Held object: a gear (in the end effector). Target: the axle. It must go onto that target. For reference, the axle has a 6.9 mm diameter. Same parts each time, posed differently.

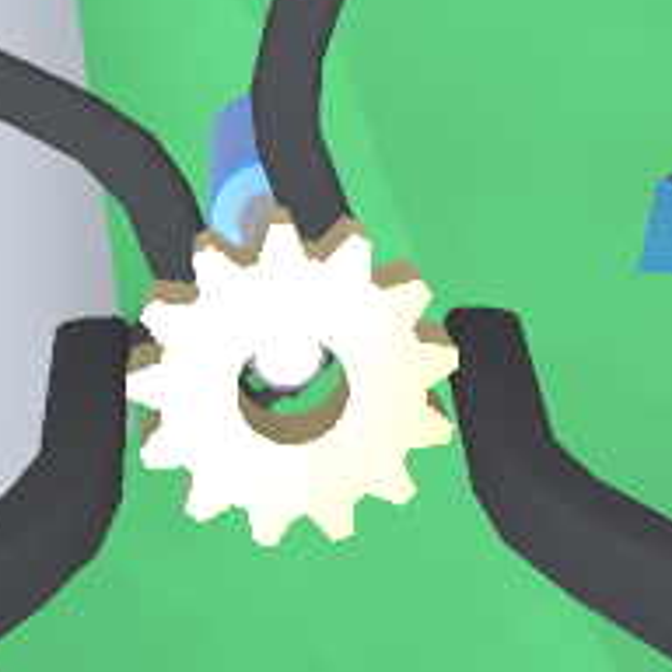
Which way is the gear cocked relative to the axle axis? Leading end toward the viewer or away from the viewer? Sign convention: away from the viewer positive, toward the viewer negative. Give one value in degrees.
0.0

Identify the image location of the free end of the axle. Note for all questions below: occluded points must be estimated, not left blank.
(287, 354)

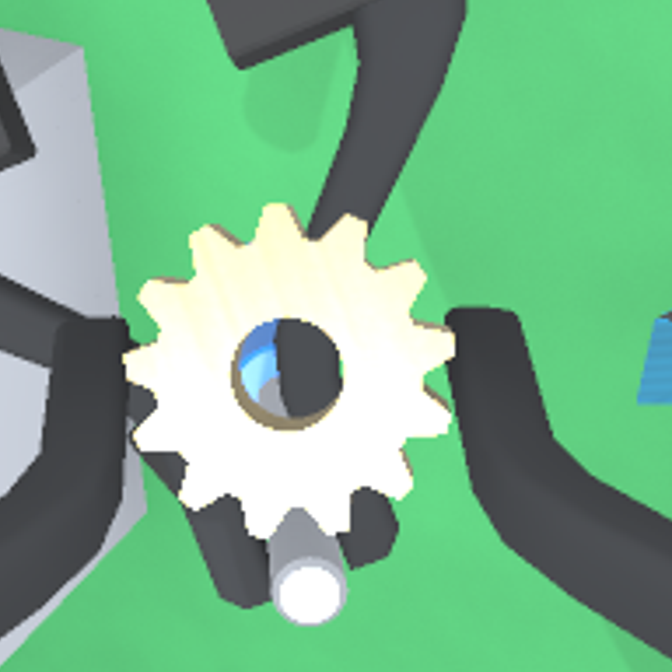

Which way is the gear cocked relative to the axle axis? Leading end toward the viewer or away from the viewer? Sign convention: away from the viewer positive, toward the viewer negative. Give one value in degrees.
10.6

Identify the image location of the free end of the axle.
(310, 595)
